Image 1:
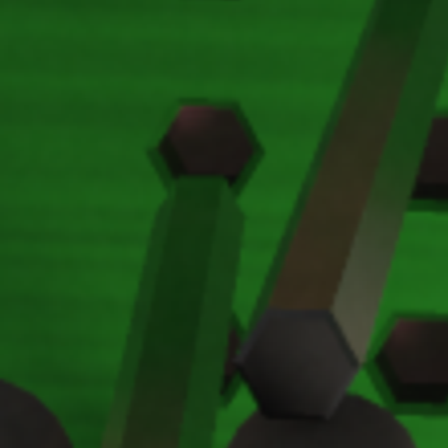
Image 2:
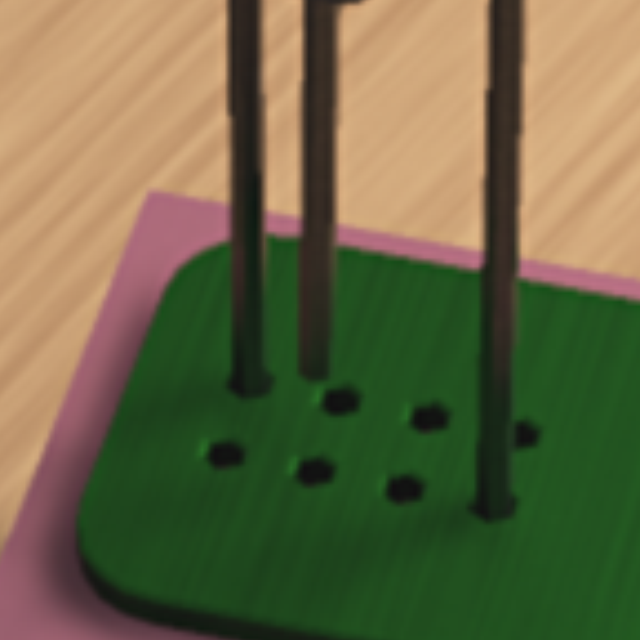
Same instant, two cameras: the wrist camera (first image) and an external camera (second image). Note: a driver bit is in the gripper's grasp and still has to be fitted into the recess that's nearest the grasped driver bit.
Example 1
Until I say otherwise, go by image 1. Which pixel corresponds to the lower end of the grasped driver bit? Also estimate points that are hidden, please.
(200, 214)
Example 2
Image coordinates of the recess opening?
(204, 151)
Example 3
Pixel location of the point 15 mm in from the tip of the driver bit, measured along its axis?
(180, 322)
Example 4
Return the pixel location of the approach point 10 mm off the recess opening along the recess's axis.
(173, 212)
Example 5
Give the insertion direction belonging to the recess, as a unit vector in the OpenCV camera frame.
[0.01, -0.07, 1.00]
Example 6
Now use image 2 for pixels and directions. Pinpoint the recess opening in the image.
(313, 469)
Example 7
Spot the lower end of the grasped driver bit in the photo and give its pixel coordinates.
(315, 372)
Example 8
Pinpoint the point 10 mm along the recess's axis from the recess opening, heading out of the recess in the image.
(312, 383)
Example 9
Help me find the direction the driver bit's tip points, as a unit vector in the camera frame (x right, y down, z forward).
[0.02, 0.69, 0.72]
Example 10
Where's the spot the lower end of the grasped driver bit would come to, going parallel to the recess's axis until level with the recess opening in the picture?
(315, 460)
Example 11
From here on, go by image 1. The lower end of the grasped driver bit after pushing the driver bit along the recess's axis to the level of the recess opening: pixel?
(230, 151)
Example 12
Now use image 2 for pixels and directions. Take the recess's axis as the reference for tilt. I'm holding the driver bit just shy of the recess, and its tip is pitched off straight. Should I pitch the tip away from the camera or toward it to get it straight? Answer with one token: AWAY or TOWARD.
AWAY
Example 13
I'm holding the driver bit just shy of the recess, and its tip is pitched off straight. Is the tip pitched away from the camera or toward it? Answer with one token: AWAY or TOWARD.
TOWARD
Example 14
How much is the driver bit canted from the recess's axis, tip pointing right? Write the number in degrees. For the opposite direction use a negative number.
-1
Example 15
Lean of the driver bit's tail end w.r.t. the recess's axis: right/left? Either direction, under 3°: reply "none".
none
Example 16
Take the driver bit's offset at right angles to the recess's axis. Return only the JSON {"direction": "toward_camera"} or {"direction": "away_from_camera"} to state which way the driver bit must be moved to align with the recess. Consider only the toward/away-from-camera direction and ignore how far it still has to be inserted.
{"direction": "toward_camera"}
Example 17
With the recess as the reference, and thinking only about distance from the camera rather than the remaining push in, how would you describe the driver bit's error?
Further from the camera than the target
